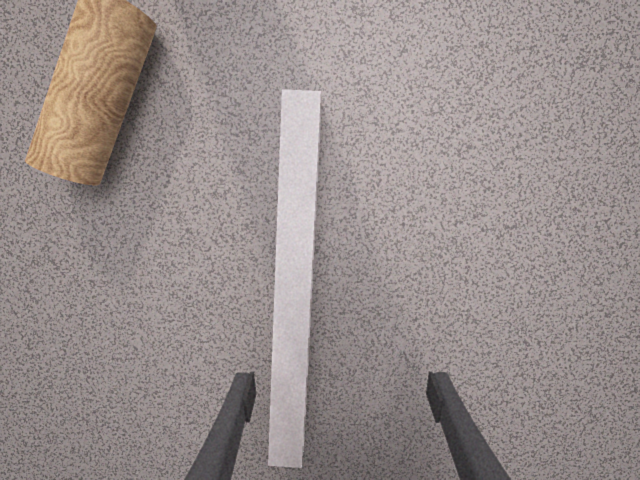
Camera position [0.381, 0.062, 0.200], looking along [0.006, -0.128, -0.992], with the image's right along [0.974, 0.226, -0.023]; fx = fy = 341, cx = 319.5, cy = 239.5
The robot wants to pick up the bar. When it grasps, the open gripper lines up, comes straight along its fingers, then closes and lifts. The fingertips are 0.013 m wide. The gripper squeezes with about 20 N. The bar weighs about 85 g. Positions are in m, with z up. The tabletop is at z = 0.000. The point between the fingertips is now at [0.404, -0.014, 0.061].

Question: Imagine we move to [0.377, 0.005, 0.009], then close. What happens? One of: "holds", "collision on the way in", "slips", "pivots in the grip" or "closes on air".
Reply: holds

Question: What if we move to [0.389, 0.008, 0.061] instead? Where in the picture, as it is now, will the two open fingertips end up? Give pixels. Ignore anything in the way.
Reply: [229, 326] and [404, 326]

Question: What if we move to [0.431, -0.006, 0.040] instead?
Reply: [320, 355] and [472, 355]
